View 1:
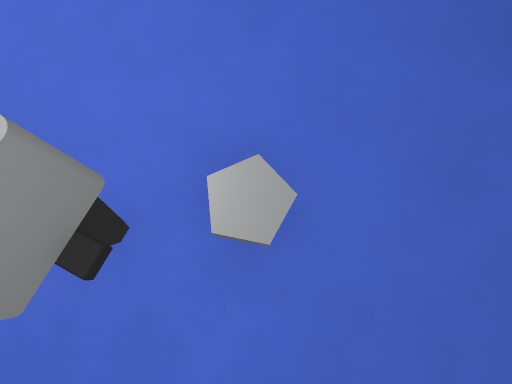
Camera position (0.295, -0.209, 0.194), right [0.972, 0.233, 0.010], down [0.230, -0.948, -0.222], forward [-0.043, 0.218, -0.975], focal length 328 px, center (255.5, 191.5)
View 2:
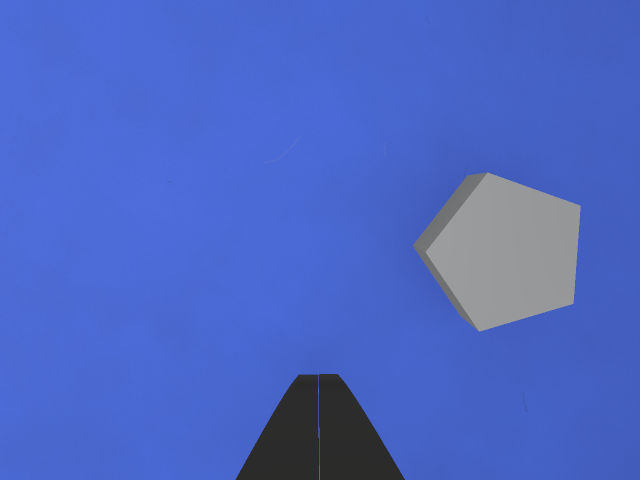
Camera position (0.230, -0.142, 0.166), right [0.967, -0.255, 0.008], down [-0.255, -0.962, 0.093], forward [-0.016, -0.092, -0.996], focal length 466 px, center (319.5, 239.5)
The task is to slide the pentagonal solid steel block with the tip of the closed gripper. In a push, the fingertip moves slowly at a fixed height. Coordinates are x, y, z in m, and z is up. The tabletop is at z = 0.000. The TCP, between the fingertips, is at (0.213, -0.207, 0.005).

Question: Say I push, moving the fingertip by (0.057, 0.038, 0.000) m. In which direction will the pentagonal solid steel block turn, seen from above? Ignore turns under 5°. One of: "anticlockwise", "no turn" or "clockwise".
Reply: clockwise

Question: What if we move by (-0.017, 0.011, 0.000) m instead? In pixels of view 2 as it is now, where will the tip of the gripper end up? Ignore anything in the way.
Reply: (264, 367)

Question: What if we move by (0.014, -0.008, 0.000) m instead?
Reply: (360, 396)
